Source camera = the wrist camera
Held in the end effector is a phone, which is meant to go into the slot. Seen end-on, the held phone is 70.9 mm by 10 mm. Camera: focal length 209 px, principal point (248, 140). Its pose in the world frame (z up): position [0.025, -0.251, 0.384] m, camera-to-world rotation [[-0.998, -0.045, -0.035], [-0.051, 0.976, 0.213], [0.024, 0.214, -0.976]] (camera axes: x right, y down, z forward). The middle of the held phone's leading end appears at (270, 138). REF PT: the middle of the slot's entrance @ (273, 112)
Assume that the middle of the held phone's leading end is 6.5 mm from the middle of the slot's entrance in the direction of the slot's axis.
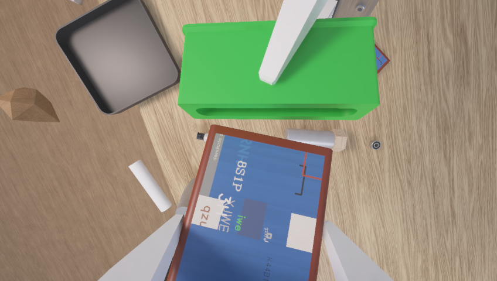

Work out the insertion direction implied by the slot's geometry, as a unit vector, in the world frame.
[0.00, -0.92, -0.40]
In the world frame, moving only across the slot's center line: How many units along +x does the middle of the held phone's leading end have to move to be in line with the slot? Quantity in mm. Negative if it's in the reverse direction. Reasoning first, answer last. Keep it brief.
Move right ≈ 1.3 mm, along [-0.99, -0.06, 0.13]
Move farther from the camera ≈ -26.6 mm, along [-0.15, 0.39, -0.91]
x: 1.3 × -0.99 + -26.6 × -0.15 = 2.7 mm
Final answer: +2.7
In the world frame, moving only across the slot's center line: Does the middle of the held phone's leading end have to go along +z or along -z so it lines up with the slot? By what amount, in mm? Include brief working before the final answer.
Move right ≈ 1.3 mm, along [-0.99, -0.06, 0.13]
Move farther from the camera ≈ -26.6 mm, along [-0.15, 0.39, -0.91]
z: 1.3 × 0.13 + -26.6 × -0.91 = 24.4 mm
Final answer: +z, 24.4 mm
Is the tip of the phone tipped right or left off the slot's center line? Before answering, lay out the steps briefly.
Tip at (270, 138)
50 mm back along its center line: (251, 228)
If it were straight, that would be at (268, 229)
The difference has a component of 16.5 px left
At about 1.9 px/mm, that's 16.5 / 1.9 = 8.7 mm
Its back end leans asin(8.7 / 50) = 10° that way, so its tip points right
Final answer: right
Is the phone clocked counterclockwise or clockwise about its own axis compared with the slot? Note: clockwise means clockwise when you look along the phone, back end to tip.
clockwise
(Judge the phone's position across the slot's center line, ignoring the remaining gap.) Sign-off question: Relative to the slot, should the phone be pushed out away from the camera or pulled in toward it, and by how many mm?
In toward the camera, 26.6 mm
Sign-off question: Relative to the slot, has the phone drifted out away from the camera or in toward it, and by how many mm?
Out away from the camera, 26.6 mm
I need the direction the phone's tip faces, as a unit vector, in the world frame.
[-0.18, -0.88, -0.44]
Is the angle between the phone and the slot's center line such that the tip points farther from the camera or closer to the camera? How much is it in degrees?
farther, 5°
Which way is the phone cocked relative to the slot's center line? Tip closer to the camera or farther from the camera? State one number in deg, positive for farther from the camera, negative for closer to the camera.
+5
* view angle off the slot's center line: 71°
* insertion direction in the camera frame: [0.04, -0.98, 0.19]
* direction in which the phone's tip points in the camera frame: [0.22, -0.94, 0.25]
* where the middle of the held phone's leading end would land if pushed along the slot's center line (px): (270, 127)
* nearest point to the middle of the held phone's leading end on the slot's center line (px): (273, 126)
